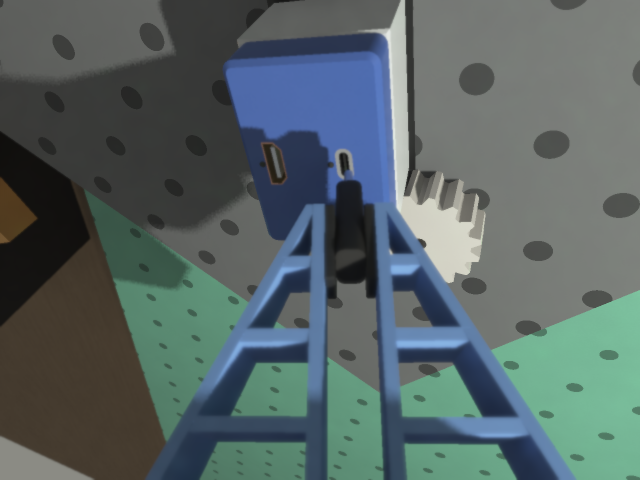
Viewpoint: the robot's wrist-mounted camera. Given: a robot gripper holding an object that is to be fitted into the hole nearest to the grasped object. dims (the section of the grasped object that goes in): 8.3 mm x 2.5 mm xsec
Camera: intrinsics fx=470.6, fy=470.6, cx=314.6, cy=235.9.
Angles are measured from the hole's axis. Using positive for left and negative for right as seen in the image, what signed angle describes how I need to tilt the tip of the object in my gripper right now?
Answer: -10°
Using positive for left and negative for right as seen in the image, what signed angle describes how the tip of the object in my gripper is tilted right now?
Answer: 10°
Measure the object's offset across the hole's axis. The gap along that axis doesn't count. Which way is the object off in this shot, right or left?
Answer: It's off to the right.
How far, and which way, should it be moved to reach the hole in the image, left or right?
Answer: 2.9 mm left
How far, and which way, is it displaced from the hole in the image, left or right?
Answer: 2.9 mm right
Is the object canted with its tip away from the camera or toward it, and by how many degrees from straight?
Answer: Tip away from the camera, 7°
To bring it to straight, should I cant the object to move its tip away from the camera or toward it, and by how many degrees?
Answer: Tip toward the camera, 7°
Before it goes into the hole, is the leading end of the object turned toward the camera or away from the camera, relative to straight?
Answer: away
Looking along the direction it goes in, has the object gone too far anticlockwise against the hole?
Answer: No
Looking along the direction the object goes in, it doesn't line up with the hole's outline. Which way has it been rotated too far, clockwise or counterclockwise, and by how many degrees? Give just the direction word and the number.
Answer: clockwise 5
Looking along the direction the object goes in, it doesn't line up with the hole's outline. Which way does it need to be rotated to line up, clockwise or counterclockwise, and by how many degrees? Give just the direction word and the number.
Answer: counterclockwise 5
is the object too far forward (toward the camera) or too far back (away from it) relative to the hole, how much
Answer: too far forward, 3.4 mm
